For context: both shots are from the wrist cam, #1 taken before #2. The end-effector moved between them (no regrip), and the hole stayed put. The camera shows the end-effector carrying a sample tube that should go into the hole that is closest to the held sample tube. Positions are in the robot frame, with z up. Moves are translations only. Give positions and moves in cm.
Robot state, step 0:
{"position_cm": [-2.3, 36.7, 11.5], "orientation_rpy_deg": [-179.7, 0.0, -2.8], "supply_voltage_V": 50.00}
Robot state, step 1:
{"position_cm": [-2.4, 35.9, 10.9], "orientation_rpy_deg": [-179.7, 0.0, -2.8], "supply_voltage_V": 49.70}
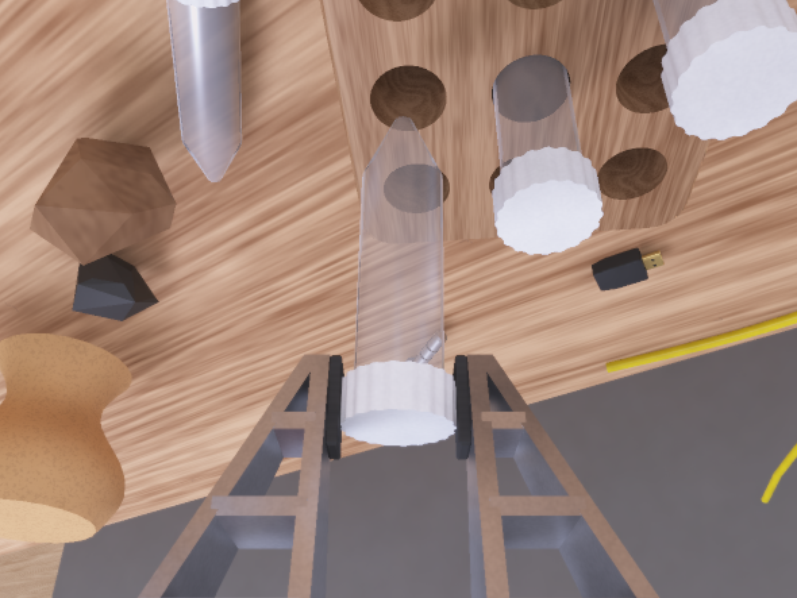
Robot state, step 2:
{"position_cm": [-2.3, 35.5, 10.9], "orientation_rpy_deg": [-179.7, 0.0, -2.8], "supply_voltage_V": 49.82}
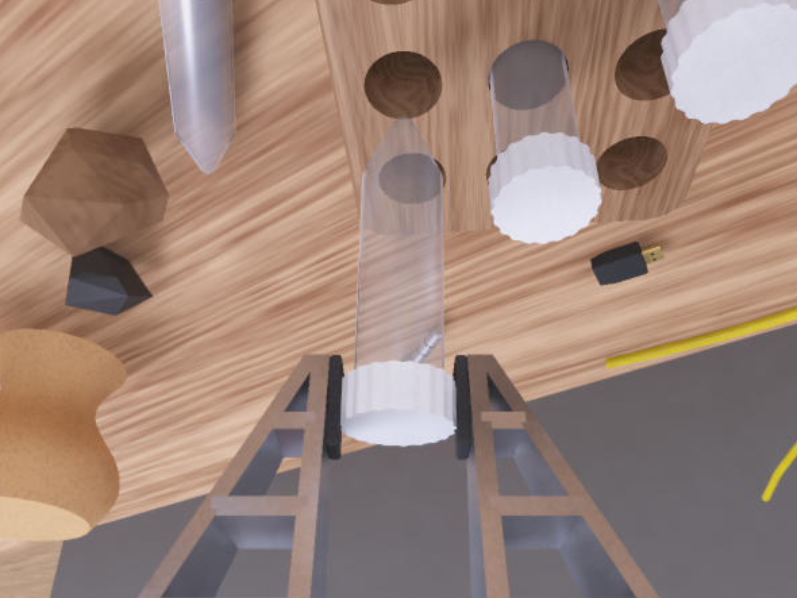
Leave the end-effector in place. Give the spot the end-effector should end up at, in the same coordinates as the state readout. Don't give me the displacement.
[-2.3, 35.5, 10.9]
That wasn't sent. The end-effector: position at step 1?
[-2.4, 35.9, 10.9]
